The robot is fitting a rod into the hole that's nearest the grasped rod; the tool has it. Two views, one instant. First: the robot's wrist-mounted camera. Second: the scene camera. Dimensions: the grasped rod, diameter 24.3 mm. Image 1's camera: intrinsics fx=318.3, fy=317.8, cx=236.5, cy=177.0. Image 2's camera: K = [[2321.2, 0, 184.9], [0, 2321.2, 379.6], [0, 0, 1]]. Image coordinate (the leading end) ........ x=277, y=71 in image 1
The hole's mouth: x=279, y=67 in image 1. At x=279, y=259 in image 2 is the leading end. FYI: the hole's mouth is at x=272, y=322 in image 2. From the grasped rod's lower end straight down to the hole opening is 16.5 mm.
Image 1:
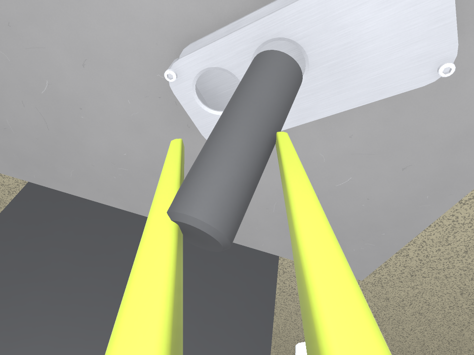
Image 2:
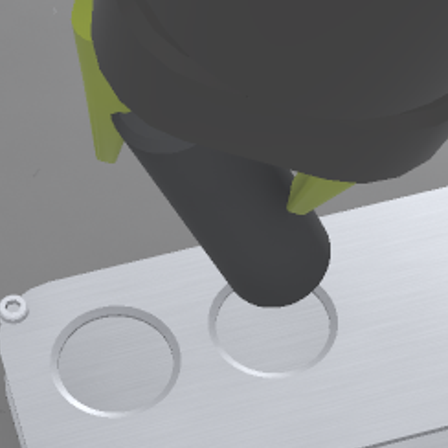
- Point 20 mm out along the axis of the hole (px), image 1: x=276, y=86
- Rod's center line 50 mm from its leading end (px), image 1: x=235, y=155
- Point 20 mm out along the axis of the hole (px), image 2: x=274, y=272
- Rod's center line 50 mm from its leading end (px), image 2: x=217, y=166
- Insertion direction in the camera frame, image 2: [0.01, 0.52, 0.86]
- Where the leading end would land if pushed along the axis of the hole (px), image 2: x=277, y=300
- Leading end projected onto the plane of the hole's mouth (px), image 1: x=280, y=55

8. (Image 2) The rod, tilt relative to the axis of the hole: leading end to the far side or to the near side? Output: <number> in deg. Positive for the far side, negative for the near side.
+12

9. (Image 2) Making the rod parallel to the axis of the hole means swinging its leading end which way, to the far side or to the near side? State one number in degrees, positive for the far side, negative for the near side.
-12

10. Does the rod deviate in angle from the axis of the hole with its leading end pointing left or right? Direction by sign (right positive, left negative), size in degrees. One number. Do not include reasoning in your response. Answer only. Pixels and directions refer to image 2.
+15

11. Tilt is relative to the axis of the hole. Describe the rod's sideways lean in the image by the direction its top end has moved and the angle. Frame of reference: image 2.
Left, 15°

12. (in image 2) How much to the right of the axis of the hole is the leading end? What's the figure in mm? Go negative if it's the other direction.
+0.8

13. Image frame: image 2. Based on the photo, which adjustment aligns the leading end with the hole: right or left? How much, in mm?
Left, 0.8 mm

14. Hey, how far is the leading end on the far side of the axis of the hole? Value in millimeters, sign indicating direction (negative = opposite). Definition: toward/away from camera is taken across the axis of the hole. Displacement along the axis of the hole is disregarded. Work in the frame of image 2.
+5.8

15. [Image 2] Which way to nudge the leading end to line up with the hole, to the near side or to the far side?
Near side
